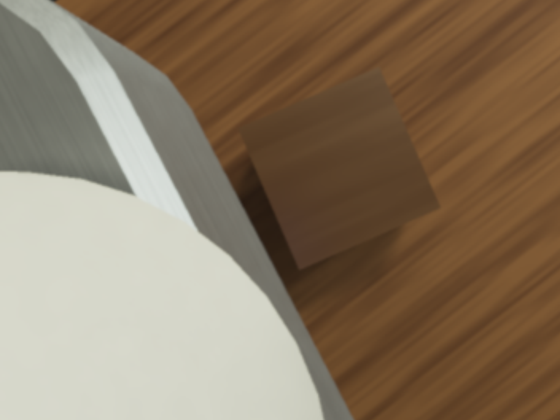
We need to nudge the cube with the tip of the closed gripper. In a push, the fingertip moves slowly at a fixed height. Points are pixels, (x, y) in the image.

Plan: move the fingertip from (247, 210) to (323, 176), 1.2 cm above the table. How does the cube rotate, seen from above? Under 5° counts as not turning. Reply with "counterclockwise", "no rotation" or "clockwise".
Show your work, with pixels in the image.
In the image, it goes mostly right.
The center of mass is at (339, 170).
The push's line passes through the center of mass.
Pushing right, through the center of mass, slides it with almost no turn.
Answer: no rotation
